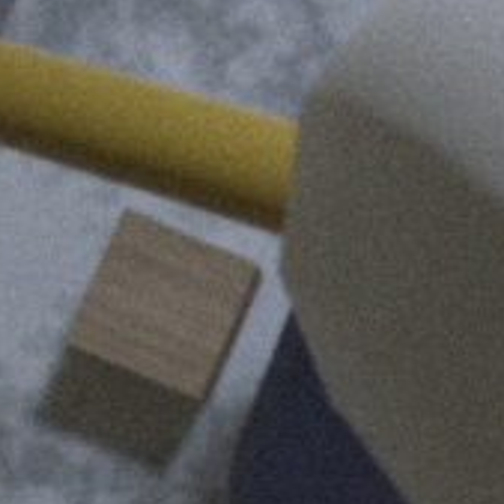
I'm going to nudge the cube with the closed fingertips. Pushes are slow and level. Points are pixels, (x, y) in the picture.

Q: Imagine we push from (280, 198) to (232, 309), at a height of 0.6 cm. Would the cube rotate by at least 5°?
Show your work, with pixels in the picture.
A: In the picture, it goes mostly down.
The center of mass is at (167, 308). Projected to the push's height, it's at (170, 311).
The push's line passes right of the center of mass.
Pushing down, right of the center of mass, turns it clockwise.
Answer: Yes
